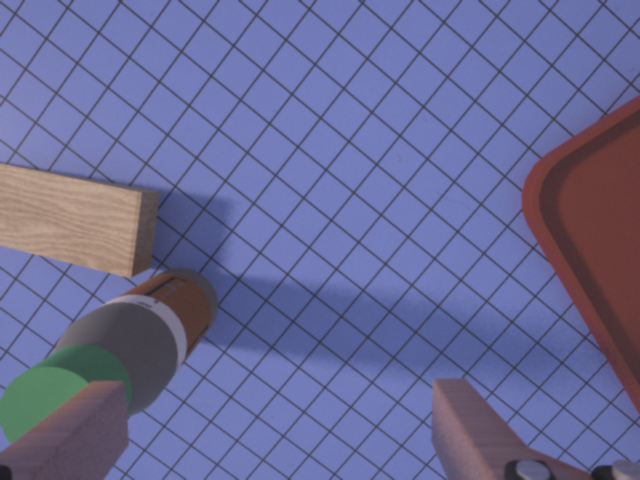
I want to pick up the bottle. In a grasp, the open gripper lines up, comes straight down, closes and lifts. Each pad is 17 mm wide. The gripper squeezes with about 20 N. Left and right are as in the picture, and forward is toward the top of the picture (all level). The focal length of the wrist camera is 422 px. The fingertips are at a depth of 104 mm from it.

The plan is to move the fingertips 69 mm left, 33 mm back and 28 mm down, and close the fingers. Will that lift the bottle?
No

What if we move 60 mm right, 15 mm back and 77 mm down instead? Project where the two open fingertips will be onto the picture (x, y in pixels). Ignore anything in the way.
(347, 348) and (520, 347)

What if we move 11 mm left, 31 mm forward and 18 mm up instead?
(16, 313) and (404, 310)

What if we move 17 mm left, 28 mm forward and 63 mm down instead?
(151, 257) and (346, 256)
